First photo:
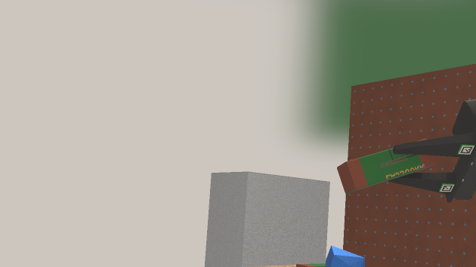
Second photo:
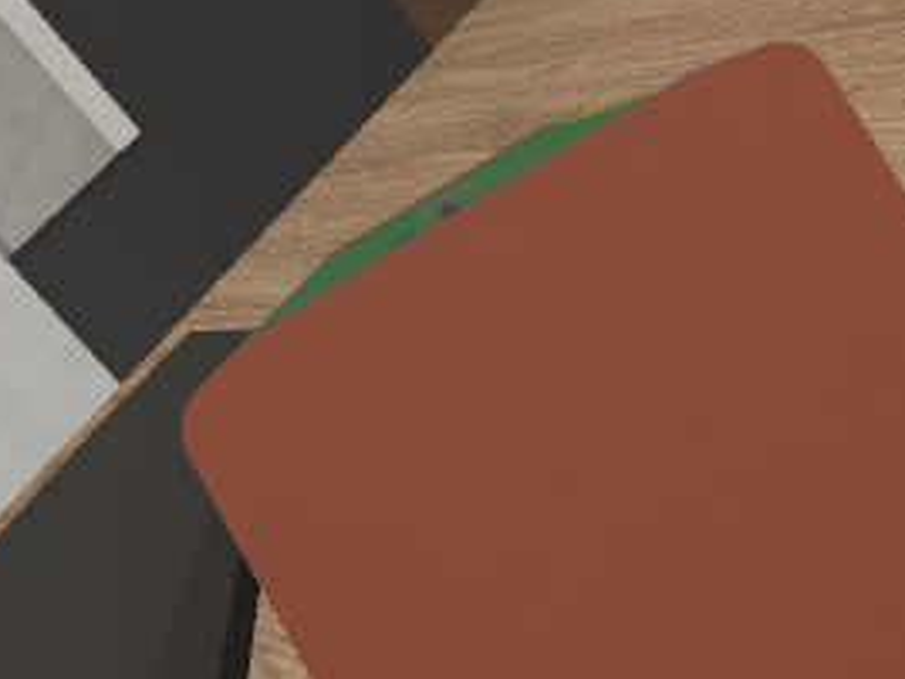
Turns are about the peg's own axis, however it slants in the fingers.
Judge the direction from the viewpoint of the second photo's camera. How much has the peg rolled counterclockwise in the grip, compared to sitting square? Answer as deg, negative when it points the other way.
+29

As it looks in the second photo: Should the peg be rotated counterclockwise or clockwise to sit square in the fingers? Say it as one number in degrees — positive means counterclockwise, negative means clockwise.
-29
